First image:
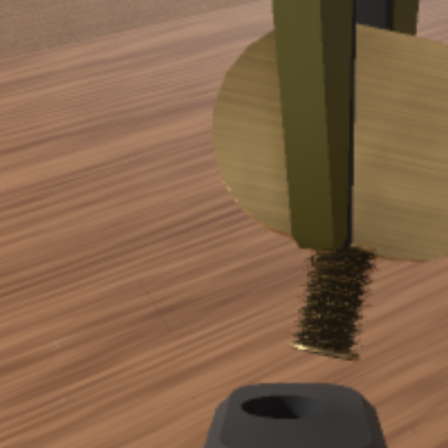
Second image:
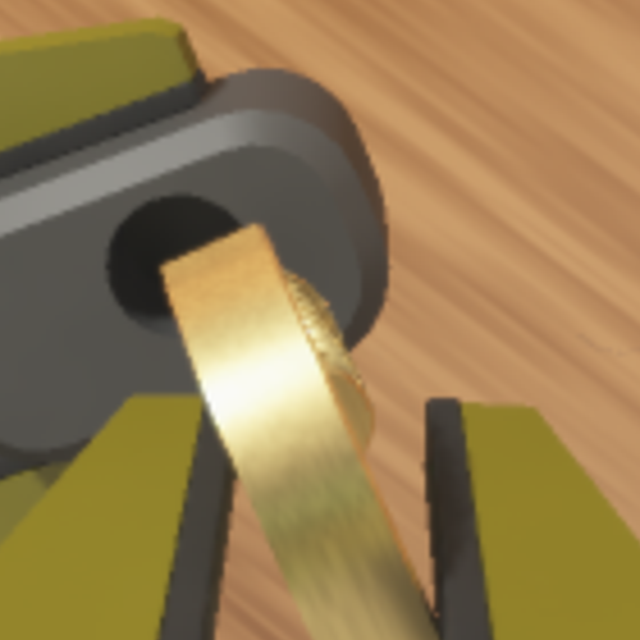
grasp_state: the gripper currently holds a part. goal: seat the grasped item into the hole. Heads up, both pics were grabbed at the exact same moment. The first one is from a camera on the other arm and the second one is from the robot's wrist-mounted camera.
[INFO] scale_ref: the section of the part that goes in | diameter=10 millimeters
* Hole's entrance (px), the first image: [284, 406]
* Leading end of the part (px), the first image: [322, 354]
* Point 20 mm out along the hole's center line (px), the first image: [285, 244]
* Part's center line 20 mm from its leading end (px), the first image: [354, 200]
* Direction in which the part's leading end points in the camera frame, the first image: [-0.21, 0.98, -0.01]
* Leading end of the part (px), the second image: [259, 329]
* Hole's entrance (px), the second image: [181, 266]
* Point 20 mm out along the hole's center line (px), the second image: [153, 369]
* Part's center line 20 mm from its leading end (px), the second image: [319, 479]
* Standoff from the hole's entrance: 6 mm
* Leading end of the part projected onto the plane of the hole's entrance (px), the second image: [263, 302]
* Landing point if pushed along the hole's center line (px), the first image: [322, 397]

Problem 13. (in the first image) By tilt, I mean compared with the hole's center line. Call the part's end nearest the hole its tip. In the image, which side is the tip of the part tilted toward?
Left

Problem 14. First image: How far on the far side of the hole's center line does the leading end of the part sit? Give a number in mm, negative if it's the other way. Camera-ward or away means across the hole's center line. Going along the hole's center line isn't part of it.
+5

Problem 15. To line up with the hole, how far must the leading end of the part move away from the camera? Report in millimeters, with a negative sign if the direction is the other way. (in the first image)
-5

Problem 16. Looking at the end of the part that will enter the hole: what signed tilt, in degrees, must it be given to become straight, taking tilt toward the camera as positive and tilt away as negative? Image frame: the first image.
-10°

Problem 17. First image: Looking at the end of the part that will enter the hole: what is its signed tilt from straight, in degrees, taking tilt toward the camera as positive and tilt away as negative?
10°
